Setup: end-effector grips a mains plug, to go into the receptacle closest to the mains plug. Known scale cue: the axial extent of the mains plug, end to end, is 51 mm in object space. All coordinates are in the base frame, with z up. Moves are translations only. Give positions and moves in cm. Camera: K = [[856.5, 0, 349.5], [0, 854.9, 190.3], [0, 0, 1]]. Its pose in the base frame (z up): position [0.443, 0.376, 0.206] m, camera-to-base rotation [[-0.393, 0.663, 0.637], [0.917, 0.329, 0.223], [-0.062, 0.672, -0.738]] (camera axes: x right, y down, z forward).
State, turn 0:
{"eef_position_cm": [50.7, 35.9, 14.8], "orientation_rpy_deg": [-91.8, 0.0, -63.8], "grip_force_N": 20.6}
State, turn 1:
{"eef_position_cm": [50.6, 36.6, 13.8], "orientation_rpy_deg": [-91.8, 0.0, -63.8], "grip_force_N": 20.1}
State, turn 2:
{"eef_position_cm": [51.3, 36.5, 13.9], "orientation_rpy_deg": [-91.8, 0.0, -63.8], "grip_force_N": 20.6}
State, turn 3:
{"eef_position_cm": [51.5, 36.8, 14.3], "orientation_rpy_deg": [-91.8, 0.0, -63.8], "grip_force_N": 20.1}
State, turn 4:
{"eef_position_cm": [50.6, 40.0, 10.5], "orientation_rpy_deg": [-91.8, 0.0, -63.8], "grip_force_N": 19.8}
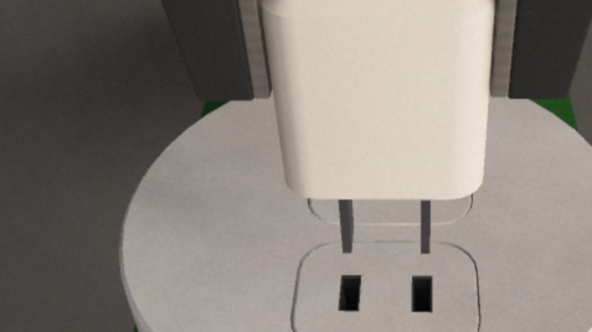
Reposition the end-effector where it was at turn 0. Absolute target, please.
[50.7, 35.9, 14.8]

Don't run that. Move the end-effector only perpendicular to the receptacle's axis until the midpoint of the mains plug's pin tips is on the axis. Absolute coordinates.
[50.6, 40.0, 10.5]
